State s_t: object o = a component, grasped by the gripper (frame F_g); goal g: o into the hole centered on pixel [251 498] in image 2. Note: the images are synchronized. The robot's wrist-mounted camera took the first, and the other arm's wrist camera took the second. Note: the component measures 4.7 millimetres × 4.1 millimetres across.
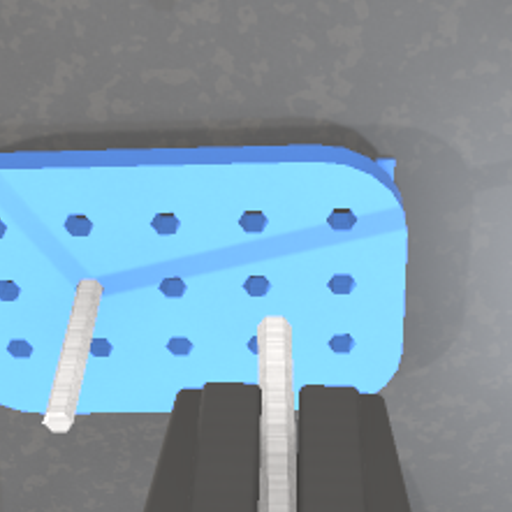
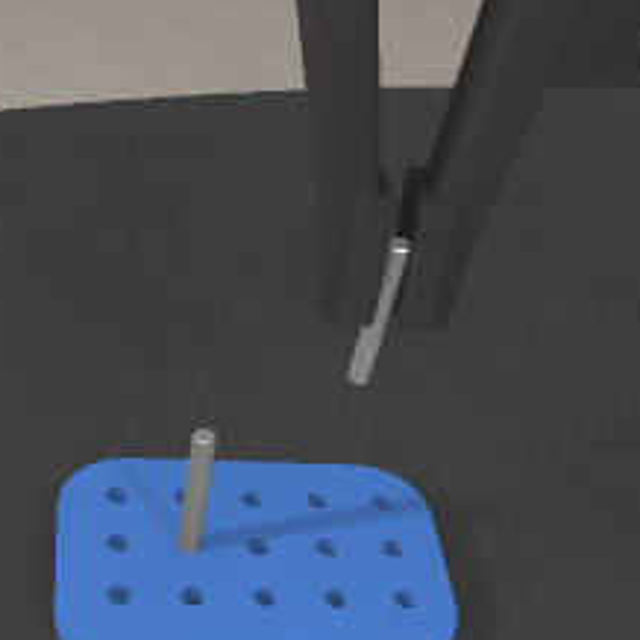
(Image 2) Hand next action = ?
Swing the component's tail end 3 degrees left and 6 degrees to the far side, pivoting on its leading end. Roll it 3 degrees counterclockwise, as seen from its tail end. Move the component 17 mm left and 10 mm to the near side. Then push it straight in.
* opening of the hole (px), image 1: [165, 223]
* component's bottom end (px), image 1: [274, 323]
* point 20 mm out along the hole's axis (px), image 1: [153, 303]
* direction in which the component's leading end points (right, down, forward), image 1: [0.00, -0.64, 0.76]
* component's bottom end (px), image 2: [357, 377]
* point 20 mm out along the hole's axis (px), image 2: [264, 430]
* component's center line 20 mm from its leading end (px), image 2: [380, 307]
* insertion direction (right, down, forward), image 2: [-0.04, 0.71, 0.70]
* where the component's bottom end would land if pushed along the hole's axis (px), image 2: [331, 484]
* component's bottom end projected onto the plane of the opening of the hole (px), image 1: [275, 195]
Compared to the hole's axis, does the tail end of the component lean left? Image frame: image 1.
no
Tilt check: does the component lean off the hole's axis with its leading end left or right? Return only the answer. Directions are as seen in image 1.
left
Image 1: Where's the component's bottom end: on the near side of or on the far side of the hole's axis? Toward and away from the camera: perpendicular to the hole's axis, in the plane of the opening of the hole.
near side
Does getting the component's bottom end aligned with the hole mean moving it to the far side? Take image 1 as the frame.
yes
